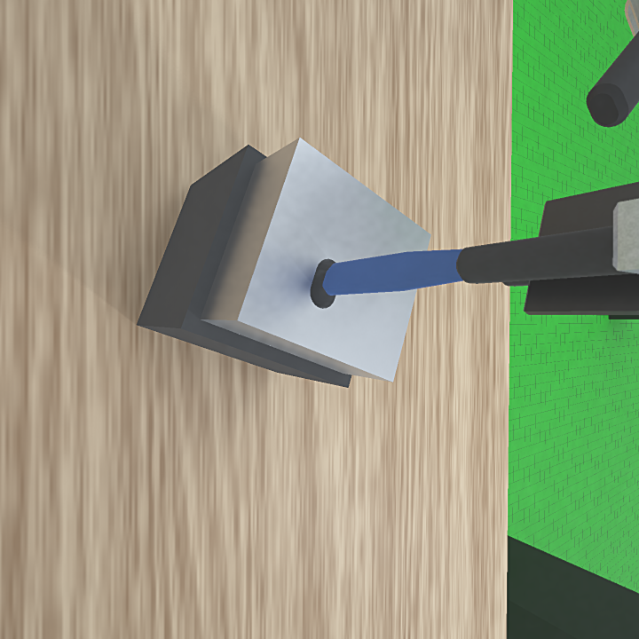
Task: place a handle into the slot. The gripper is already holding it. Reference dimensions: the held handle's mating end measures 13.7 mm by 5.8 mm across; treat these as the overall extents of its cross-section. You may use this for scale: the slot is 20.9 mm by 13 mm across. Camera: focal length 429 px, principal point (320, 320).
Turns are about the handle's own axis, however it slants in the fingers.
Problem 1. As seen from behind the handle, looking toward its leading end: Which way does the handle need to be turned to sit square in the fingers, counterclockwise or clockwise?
counterclockwise
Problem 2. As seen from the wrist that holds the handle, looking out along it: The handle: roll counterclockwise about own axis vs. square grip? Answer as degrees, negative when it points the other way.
-21
